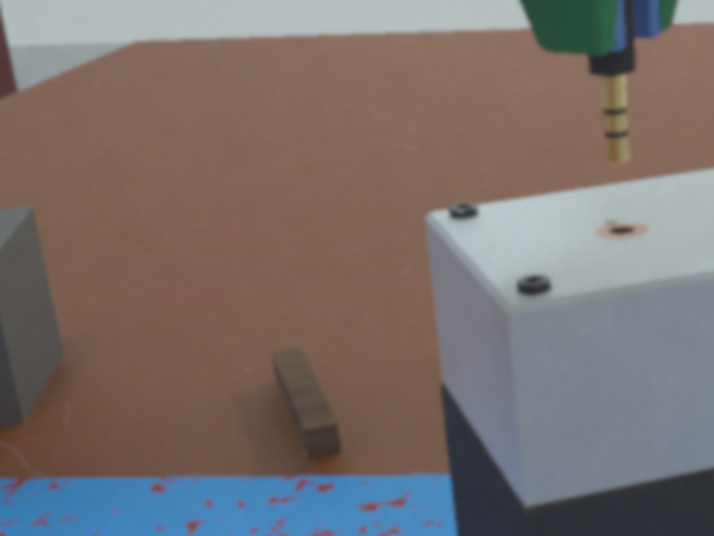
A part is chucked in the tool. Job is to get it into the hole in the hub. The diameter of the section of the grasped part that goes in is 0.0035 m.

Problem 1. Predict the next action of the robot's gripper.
It's lined up and straight, so guide it straight in.
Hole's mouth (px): (621, 230)
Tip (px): (618, 162)
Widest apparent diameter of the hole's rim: 26 px
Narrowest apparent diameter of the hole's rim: 8 px
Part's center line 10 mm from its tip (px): (614, 97)
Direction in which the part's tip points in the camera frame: [0.06, 0.92, 0.39]
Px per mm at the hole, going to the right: 6.5
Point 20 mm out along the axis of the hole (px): (614, 102)

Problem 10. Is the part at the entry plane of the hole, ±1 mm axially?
No
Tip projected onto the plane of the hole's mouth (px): (622, 230)
